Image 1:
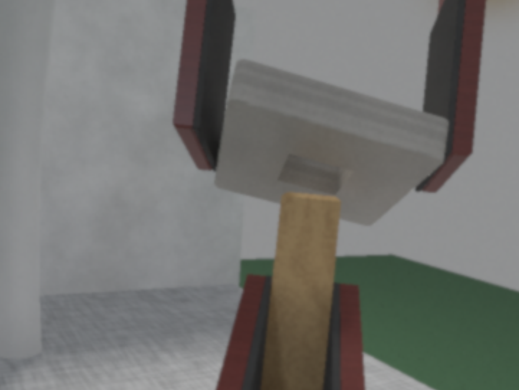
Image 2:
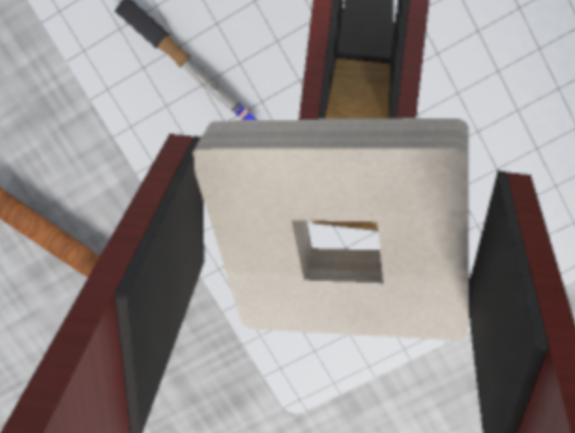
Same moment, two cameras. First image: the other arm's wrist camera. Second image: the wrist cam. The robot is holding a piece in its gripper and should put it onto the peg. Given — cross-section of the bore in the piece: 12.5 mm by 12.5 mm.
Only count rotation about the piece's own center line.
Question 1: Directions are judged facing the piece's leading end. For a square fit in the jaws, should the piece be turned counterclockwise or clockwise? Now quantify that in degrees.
Counterclockwise, 11°

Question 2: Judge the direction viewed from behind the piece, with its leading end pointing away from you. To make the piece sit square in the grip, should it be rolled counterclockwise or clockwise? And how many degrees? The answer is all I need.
Clockwise, 11°

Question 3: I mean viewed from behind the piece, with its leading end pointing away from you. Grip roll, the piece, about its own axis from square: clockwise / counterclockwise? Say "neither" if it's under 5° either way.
Counterclockwise
